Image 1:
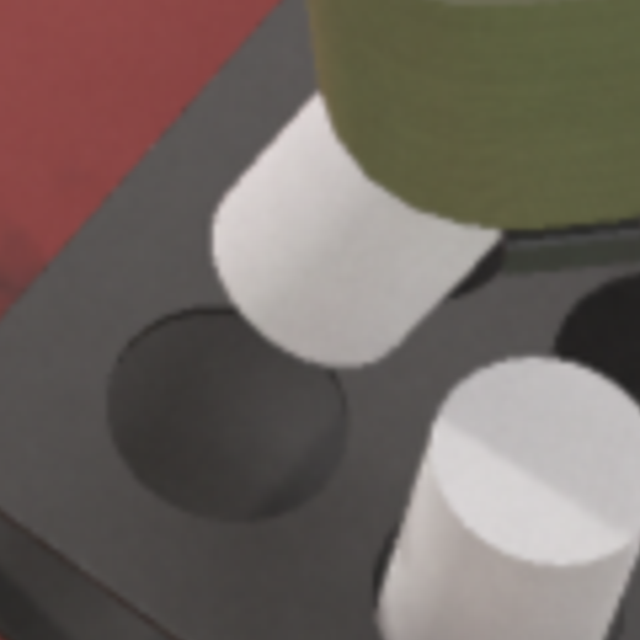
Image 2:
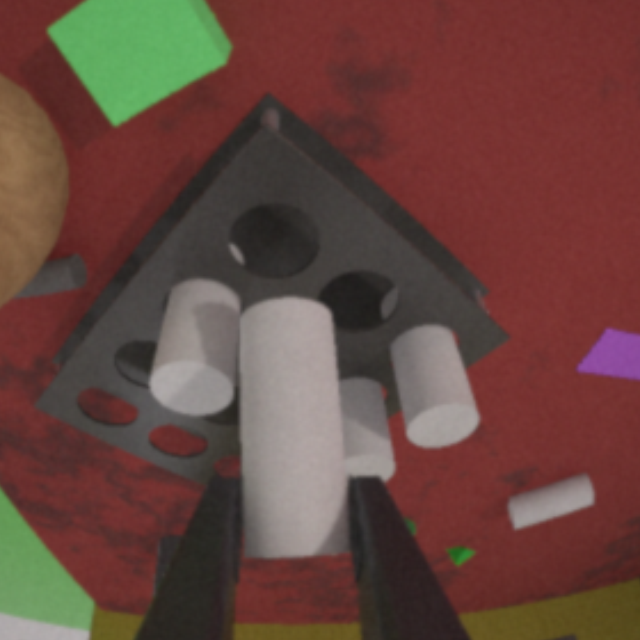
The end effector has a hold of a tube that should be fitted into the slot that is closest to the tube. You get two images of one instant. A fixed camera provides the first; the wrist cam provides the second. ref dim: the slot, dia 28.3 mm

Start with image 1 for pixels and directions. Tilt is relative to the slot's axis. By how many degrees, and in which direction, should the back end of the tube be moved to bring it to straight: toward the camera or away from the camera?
9°, toward the camera

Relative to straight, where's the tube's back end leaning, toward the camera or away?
It's leaning away from the camera.

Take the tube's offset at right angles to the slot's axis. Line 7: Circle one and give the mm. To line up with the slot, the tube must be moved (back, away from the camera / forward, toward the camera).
Forward, toward the camera, 5.1 mm

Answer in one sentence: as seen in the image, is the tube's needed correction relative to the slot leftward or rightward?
Its needed correction is leftward.

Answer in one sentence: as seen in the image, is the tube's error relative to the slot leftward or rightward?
Its error is rightward.

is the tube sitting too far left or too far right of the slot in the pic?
too far right

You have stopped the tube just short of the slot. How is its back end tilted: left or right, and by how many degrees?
Right, 18°
